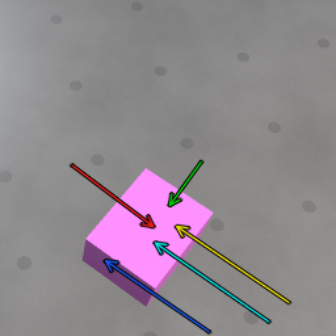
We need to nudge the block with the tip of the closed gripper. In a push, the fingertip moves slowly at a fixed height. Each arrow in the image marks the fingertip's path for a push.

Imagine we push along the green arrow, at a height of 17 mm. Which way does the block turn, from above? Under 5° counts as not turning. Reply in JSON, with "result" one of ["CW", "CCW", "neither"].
{"result": "neither"}
